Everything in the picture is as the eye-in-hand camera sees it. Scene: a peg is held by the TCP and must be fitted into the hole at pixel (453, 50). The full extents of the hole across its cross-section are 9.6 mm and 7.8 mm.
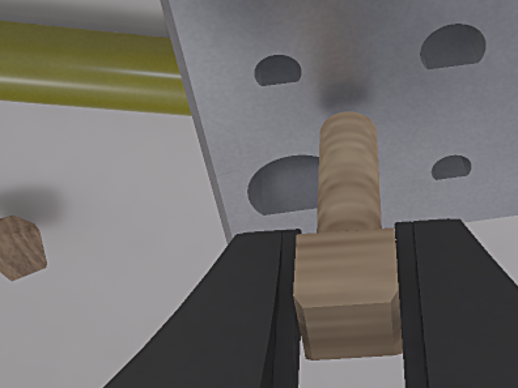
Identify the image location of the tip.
[348, 134]
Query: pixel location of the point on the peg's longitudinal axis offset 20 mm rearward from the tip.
[349, 232]
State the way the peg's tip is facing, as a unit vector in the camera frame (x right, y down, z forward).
[-0.02, -0.63, 0.78]
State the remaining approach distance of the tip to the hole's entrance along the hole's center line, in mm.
3.8 mm
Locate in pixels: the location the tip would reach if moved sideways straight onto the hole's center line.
[458, 67]
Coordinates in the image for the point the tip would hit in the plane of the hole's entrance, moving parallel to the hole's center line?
[345, 116]
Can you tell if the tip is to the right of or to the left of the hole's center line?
Left
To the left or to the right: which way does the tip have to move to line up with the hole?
Right
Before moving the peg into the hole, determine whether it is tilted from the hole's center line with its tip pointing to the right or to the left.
Right
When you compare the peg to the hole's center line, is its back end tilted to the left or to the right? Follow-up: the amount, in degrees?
Left, 5°
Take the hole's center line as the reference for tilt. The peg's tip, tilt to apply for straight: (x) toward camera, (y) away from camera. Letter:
x
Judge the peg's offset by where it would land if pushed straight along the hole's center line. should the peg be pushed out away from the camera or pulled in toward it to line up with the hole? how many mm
pulled in toward the camera, 7.8 mm
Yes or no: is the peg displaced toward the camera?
No
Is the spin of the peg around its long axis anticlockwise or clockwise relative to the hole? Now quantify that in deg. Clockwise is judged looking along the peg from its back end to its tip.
0°
